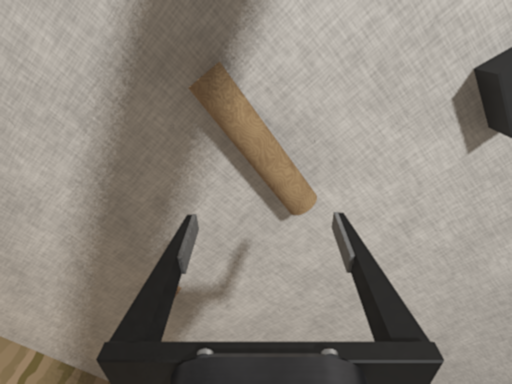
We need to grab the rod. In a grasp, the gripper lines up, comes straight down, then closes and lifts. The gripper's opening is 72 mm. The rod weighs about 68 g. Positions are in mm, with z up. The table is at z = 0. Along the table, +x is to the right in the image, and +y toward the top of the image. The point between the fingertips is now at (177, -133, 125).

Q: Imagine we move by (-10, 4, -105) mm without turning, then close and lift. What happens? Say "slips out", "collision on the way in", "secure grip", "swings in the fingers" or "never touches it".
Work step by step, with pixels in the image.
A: Open fingertips: (210, 141) and (294, 139)
Their height above the table: 20 mm
Way in: clear.
The fingers overlap it by 11 mm from their tips.
They meet a corner or a slope.
That's too steep for friction to hold.
Answer: slips out

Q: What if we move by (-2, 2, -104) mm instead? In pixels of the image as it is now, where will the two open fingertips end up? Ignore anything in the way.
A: (219, 145) and (303, 143)

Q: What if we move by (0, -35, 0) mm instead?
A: (204, 267) and (323, 266)
